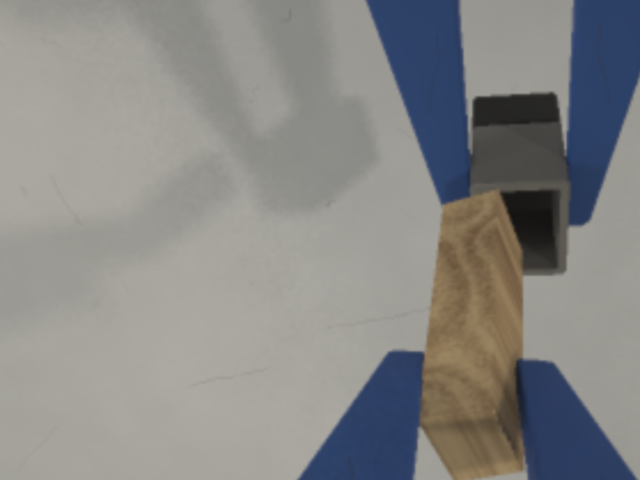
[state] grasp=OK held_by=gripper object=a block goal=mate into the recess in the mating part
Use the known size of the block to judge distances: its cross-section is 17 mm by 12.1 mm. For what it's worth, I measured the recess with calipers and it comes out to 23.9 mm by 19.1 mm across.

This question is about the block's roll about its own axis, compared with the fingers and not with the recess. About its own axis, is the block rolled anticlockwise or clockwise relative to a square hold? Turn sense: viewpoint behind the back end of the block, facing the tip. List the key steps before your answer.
Across its tip, its midline runs from (457, 235) to (510, 221)
Square in the fingers, that would run from (455, 226) to (511, 231)
So it's rolled about 24° anticlockwise
Answer: anticlockwise
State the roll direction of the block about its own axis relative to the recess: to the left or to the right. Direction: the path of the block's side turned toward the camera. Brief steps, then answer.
Across its tip, its midline runs from (457, 235) to (510, 221)
Matched to the recess, that would run from (455, 229) to (512, 227)
So it's rolled about 16° to the left
Answer: left
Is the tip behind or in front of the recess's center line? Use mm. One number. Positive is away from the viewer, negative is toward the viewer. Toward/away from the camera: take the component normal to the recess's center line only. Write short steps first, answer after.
Tip at (483, 228), recess at (520, 232)
Gap along the axis ≈ 19.1 mm
Pushed straight in, it lands at (484, 180)
Its miss has a component of 53.9 px toward the viewer
Scale that way ≈ 3.52 px/mm
Offset = 53.9 / 3.52 = 15.3 mm
Answer: -15.3
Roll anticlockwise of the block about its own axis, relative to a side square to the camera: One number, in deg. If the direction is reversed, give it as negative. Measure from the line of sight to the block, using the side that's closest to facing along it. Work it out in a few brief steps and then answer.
Across its tip, its midline runs from (457, 235) to (510, 221)
Square to the camera, that would run from (455, 227) to (511, 229)
So it's rolled about 21° anticlockwise
Answer: +21
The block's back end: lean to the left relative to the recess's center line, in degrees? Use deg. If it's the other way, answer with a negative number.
+2
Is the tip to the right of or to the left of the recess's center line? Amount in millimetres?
8.3 mm left
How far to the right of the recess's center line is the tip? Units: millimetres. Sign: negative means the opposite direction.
-8.3
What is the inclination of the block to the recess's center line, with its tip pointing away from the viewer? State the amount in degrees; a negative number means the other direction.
0
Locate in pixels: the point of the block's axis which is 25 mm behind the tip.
(479, 305)
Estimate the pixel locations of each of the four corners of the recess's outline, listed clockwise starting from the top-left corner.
(479, 192), (560, 189), (558, 269), (483, 271)
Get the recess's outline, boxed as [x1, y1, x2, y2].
[479, 189, 560, 271]
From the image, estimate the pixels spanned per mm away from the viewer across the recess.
3.3
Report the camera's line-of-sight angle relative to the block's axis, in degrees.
36
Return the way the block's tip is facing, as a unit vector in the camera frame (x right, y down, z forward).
[0.07, -0.70, 0.71]
